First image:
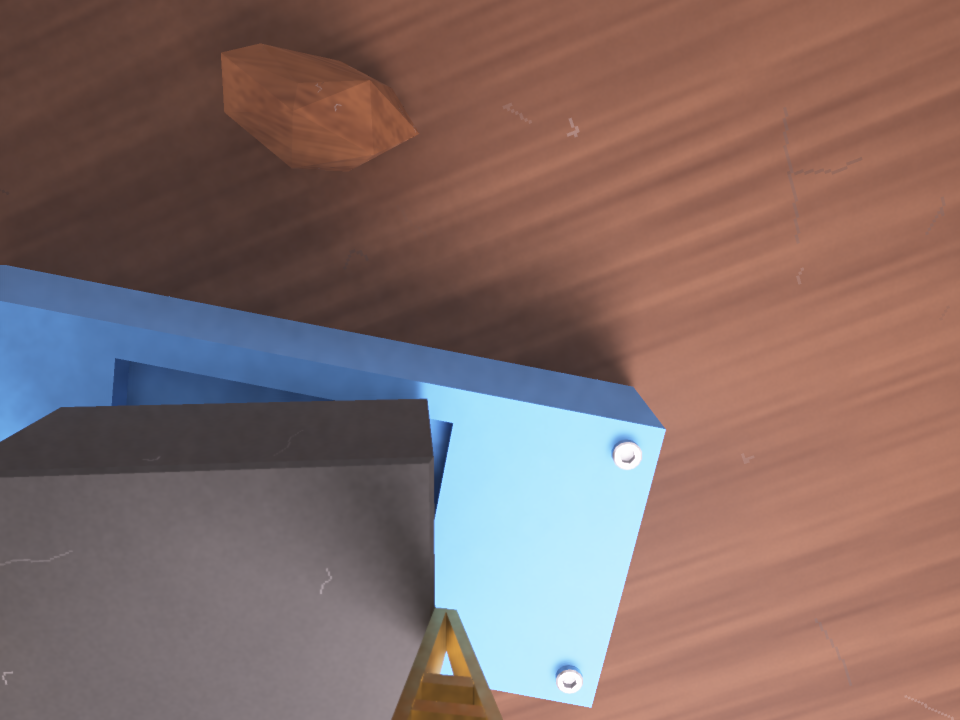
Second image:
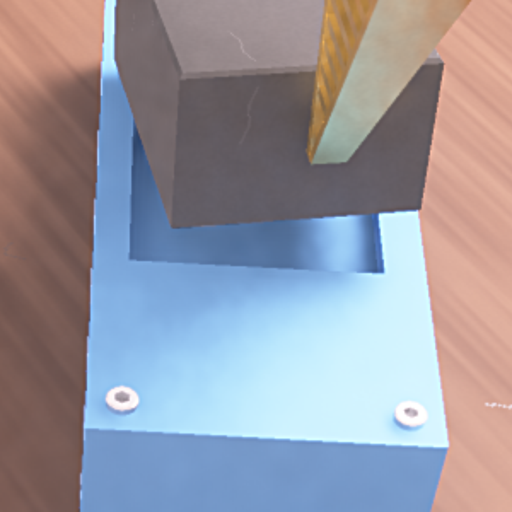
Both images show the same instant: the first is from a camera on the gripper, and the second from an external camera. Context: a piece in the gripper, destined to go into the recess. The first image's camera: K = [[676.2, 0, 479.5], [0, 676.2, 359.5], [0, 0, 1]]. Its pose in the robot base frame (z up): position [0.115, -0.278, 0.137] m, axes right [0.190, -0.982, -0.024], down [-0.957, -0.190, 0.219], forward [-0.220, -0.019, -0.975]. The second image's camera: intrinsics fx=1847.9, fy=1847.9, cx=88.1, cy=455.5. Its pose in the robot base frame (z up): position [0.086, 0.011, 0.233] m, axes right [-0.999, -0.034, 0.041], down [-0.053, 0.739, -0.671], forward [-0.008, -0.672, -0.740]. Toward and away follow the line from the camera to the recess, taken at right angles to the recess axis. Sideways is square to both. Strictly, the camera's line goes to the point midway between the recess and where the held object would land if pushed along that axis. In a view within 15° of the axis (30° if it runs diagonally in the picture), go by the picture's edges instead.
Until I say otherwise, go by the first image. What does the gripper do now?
Swing the piece's tail end 6° to the left and 5° further from the camera, pivoting on its leading end. Roll it 11° clockwise, as seen from its tail end. Then slide it straight in.

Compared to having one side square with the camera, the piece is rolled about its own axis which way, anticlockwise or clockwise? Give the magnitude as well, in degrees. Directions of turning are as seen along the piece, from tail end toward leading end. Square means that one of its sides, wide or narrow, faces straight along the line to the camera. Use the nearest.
Anticlockwise, 27°
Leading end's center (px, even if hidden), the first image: (258, 521)
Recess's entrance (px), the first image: (269, 506)
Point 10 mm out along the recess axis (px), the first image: (249, 532)
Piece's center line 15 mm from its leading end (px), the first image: (236, 568)
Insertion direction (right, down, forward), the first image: [0.02, -0.22, 0.98]
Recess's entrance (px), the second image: (252, 157)
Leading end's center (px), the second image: (257, 132)
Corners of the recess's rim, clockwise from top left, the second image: (135, 54), (362, 66), (385, 274), (129, 260)
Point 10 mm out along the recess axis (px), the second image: (259, 111)
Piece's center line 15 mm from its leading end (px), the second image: (264, 55)
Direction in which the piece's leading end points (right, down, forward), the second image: [-0.02, 0.76, 0.65]
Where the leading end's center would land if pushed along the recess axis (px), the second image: (254, 157)
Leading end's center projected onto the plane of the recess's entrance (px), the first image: (269, 507)
